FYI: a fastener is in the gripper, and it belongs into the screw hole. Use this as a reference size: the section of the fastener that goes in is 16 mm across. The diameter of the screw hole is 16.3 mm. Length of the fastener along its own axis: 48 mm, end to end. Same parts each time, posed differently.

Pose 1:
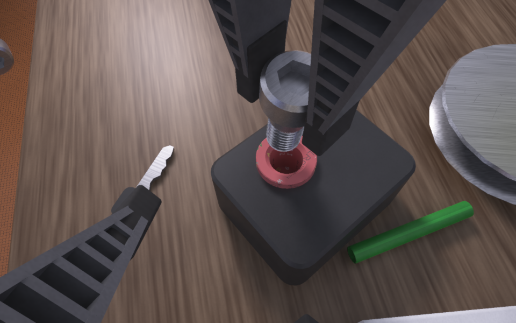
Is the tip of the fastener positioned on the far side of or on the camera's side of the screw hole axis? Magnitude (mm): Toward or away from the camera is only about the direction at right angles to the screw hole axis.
4.1 mm to the far side
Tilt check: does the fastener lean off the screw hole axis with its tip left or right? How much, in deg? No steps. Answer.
4° left
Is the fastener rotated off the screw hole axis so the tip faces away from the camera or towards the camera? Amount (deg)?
8° away
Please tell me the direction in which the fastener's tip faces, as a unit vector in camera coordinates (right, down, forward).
[-0.04, 0.35, 0.93]

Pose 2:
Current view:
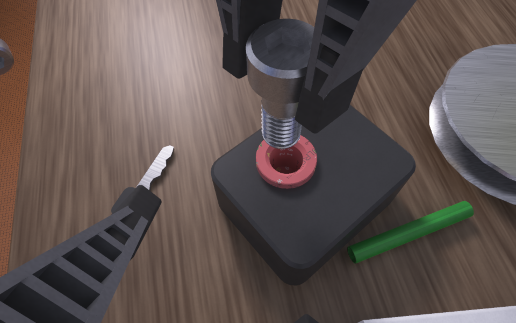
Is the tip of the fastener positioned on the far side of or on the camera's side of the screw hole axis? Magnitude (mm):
4.8 mm to the camera's side
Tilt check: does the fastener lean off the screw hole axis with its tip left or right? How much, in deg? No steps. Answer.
0°
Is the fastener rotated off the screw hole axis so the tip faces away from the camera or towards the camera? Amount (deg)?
0°
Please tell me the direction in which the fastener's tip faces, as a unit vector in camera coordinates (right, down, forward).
[0.02, 0.50, 0.87]

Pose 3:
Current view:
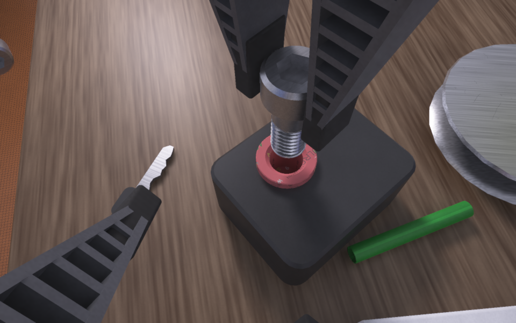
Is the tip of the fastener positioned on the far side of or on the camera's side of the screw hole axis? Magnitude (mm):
0.0 mm
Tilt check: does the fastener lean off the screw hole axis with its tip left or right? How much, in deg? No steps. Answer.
0°
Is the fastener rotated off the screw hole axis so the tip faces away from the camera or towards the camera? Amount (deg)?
0°
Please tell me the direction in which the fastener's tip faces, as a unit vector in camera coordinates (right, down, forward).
[0.01, 0.49, 0.87]
